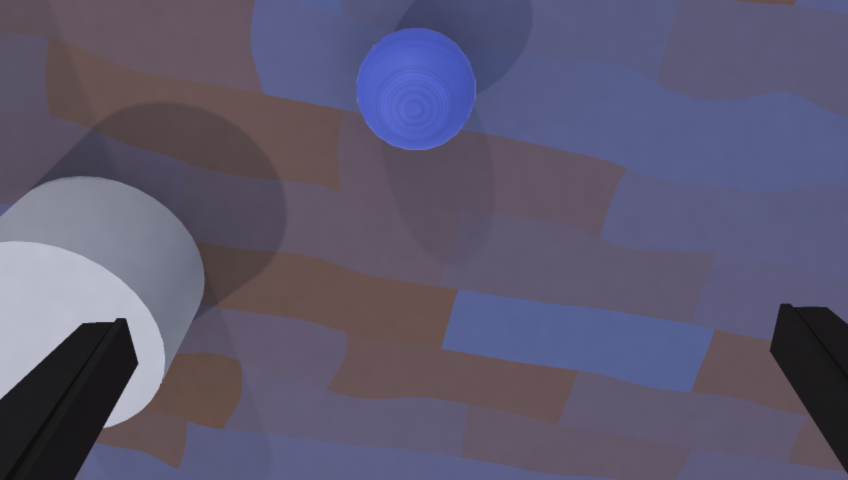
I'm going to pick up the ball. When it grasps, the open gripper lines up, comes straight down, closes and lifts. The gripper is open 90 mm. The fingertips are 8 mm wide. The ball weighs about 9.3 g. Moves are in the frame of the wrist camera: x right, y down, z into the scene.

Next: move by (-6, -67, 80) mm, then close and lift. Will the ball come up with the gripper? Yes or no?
No

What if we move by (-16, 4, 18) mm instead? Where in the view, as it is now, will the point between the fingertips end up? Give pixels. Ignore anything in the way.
(345, 343)

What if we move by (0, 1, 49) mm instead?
(441, 306)

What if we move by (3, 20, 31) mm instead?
(457, 422)
